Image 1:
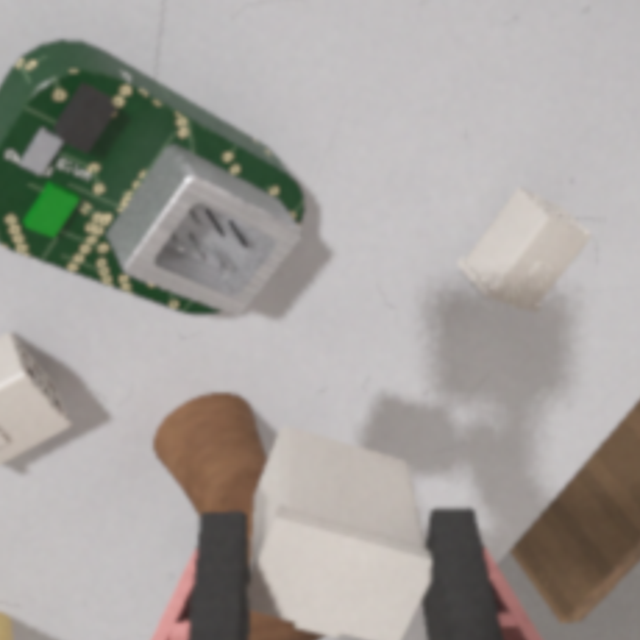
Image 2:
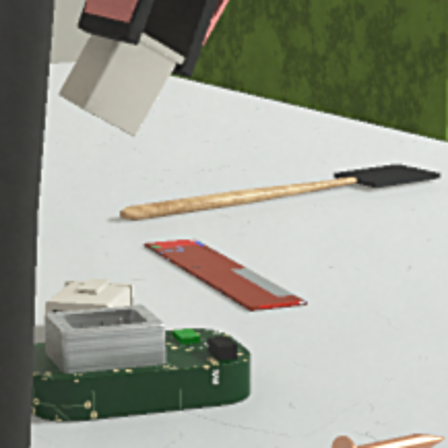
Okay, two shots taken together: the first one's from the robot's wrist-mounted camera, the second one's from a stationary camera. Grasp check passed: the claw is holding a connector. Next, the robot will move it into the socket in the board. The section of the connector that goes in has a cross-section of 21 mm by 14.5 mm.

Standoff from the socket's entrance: 56.6 mm
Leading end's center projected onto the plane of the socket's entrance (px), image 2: (100, 314)
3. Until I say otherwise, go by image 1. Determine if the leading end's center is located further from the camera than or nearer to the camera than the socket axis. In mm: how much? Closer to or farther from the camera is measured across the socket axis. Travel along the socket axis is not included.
Further, 2.0 mm
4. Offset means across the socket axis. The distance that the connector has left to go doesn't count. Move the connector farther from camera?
No
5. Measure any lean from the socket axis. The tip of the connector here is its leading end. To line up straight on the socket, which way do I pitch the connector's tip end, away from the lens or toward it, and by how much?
Toward the lens, 28°
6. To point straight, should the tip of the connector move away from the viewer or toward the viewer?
toward
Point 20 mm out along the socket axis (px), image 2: (103, 248)
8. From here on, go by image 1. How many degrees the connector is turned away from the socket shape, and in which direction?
17° counterclockwise
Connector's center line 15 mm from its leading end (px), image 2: (122, 68)
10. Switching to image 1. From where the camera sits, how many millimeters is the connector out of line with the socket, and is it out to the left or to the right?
3.8 mm, to the left
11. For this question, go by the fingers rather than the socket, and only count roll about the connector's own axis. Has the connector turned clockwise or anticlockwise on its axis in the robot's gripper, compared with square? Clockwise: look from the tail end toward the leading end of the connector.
Clockwise
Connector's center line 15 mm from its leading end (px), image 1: (335, 536)
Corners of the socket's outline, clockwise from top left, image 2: (60, 315), (133, 308), (149, 321), (73, 329)
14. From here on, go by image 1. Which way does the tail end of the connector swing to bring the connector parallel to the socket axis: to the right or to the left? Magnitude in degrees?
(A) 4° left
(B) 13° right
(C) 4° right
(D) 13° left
B
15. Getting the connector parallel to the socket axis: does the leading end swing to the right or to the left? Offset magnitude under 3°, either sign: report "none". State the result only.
Left
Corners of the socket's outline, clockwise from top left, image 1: (196, 200), (280, 241), (236, 298), (150, 263)
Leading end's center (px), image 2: (96, 116)
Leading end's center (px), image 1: (331, 481)
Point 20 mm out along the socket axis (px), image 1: (257, 316)
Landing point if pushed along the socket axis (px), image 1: (204, 269)
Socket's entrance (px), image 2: (104, 318)
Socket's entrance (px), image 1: (217, 252)
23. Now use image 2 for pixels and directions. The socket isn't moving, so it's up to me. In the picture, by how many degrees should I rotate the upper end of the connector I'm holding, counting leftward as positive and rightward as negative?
30°
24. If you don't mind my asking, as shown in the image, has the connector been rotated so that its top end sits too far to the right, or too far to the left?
Its top end sits 30° too far to the right.
